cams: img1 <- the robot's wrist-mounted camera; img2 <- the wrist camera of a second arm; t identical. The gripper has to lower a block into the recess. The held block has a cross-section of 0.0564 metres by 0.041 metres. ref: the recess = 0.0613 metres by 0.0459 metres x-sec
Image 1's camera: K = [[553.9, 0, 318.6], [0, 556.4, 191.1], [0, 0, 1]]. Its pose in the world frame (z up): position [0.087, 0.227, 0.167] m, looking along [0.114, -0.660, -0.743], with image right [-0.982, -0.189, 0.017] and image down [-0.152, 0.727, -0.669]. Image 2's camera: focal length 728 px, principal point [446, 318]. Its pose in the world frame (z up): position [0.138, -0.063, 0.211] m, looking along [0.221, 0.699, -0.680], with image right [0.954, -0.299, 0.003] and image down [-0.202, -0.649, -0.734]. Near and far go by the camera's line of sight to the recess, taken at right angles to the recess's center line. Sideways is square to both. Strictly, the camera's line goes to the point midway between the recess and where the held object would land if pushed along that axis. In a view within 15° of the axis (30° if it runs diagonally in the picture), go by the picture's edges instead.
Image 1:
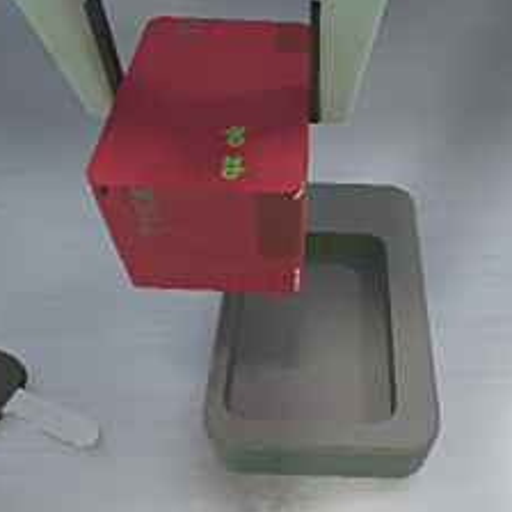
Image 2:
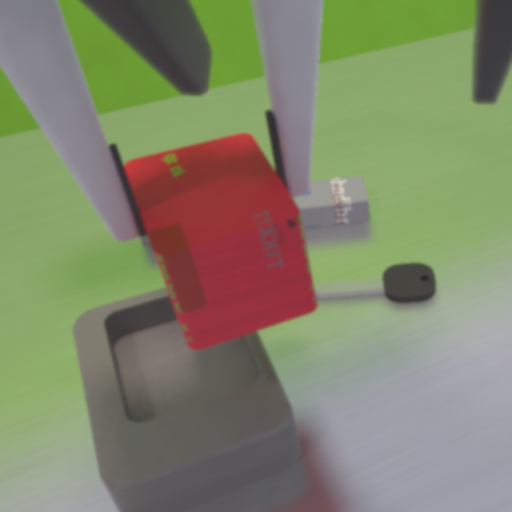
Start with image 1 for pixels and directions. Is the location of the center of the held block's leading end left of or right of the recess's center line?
left
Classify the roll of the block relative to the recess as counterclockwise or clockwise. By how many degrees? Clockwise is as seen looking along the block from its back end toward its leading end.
0°
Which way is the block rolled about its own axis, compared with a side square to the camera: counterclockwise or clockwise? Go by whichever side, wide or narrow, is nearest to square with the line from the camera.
clockwise
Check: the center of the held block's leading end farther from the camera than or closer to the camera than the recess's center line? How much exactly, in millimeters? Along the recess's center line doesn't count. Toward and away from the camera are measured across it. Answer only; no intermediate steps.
17.8 mm farther
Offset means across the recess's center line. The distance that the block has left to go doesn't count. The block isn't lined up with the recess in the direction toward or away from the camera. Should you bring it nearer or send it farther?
Nearer
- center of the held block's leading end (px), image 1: [229, 198]
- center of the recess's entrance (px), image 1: [313, 314]
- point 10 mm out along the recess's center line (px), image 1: [313, 296]
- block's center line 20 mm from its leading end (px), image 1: [221, 143]
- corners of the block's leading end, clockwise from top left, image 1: [173, 123], [310, 129], [301, 294], [124, 287]
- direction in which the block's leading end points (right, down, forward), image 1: [-0.03, 0.66, 0.75]
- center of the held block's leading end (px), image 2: [234, 279]
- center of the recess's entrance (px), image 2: [179, 346]
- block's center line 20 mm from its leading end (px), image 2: [220, 230]
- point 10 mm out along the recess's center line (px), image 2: [172, 326]
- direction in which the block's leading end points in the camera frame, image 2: [0.02, 0.74, 0.67]
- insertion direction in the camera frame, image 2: [0.00, 0.73, 0.68]
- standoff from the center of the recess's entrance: 33.9 mm
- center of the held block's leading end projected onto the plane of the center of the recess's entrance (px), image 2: [252, 351]
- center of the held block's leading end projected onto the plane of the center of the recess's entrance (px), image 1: [240, 270]
